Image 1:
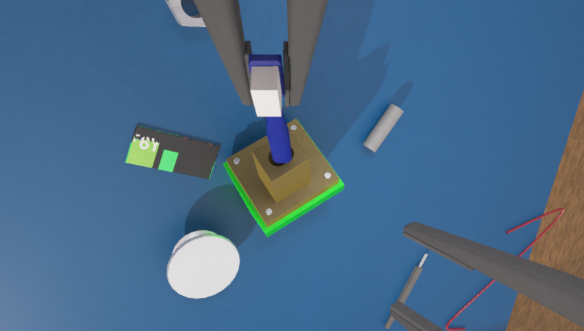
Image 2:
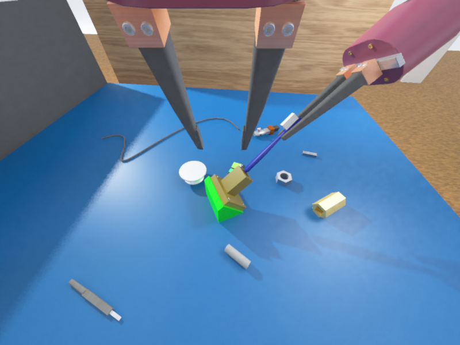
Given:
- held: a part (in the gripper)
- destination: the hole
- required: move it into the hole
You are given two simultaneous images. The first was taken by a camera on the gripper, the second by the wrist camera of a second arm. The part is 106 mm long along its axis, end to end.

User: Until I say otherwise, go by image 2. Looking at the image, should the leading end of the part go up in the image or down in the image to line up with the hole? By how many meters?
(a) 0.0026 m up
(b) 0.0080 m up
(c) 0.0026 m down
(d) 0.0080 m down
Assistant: c
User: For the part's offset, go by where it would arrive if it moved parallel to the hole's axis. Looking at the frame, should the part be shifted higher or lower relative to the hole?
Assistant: Lower
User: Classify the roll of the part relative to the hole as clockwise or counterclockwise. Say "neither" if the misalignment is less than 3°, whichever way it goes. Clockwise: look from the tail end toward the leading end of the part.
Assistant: Clockwise
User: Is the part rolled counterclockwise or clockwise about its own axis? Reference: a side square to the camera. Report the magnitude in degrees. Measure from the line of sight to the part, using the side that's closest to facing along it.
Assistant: Hard to tell from this view: somewhere between 29° clockwise and 37° counterclockwise. I'd look again from closer, or from another side.
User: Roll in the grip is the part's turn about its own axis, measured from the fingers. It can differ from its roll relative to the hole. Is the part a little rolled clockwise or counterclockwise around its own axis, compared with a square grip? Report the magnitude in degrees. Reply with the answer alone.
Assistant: 0°
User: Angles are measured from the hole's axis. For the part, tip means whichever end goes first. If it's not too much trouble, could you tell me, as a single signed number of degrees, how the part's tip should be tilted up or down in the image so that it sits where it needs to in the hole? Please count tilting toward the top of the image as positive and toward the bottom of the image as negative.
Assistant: +4°
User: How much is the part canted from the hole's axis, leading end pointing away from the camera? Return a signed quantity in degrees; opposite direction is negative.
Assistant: +2
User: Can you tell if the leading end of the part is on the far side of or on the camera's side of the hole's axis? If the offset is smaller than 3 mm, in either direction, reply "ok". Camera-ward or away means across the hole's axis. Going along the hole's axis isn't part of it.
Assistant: ok
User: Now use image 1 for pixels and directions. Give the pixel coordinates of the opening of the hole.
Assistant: (281, 155)
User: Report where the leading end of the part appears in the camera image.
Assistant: (282, 159)
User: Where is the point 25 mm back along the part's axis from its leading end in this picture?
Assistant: (279, 143)
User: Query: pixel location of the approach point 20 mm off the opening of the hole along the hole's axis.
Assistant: (278, 140)
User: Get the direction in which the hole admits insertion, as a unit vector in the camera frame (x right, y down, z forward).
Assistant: [0.04, 0.38, 0.93]
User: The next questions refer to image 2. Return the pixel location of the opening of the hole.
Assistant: (245, 173)
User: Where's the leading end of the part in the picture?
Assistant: (245, 171)
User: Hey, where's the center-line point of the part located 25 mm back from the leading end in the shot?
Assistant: (256, 159)
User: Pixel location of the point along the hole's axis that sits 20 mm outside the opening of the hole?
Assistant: (255, 164)
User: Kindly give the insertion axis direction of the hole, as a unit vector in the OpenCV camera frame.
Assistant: [-0.72, 0.64, 0.25]
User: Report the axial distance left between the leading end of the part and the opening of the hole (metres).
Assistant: 0.0017
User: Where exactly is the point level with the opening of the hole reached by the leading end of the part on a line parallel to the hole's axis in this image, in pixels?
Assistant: (244, 172)
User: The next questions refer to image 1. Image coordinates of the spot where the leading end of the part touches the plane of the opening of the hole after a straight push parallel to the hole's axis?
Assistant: (282, 160)
